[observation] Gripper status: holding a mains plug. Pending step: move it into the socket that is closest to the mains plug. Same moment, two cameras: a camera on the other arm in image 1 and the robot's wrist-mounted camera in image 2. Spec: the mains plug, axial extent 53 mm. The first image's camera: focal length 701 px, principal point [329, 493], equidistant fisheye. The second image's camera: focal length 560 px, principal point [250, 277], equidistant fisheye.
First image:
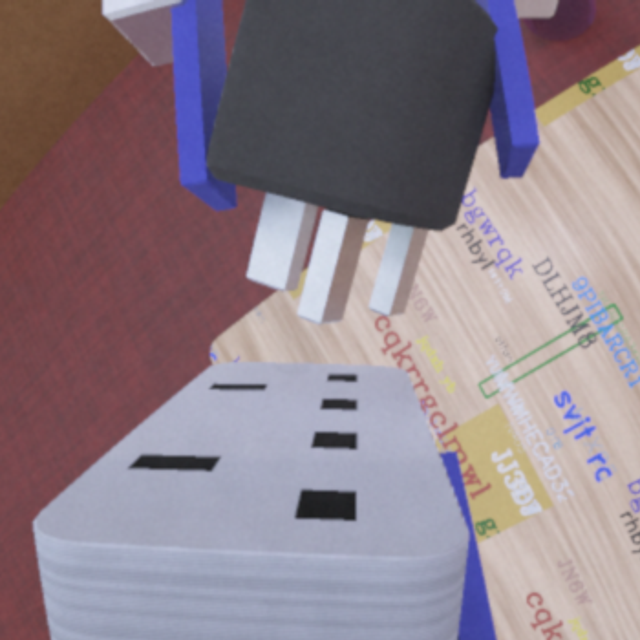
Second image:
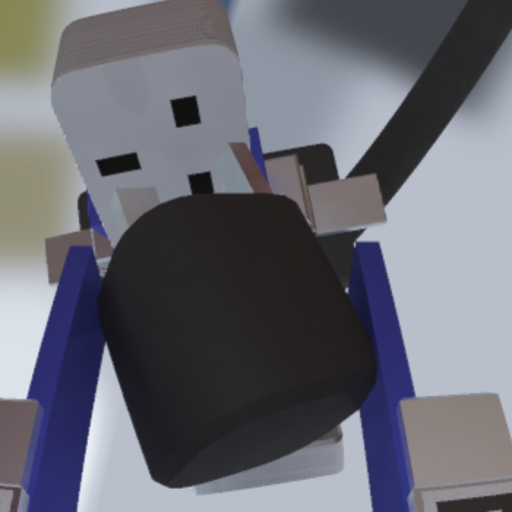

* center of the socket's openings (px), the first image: [283, 388]
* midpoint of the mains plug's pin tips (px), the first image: [307, 298]
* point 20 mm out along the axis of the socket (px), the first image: [284, 266]
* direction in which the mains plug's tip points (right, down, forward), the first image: [-0.25, 0.87, 0.44]
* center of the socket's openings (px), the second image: [151, 158]
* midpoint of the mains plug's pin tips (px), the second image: [167, 192]
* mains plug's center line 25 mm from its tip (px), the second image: [210, 297]
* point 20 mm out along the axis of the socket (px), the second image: [155, 227]
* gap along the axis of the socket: 15 mm
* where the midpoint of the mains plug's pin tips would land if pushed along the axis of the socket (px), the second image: [163, 143]
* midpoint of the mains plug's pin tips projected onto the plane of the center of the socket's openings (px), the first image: [305, 384]
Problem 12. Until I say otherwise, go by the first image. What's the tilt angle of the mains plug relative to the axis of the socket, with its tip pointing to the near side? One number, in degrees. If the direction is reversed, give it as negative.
-7
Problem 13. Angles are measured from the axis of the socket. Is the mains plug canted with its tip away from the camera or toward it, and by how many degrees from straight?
Tip away from the camera, 7°
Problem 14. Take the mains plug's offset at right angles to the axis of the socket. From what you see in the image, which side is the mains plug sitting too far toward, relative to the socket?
The right
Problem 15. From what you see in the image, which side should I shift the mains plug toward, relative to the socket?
The left
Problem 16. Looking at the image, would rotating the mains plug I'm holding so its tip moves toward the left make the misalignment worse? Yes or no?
Yes
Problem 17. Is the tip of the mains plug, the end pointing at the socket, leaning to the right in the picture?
No
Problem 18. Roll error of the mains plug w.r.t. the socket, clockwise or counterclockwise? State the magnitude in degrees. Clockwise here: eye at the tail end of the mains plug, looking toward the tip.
clockwise, 28°
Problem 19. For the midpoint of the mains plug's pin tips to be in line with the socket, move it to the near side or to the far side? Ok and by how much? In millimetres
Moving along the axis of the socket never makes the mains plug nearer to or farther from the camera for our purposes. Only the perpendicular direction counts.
near side, 3 mm
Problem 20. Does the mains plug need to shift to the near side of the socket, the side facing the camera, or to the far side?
near
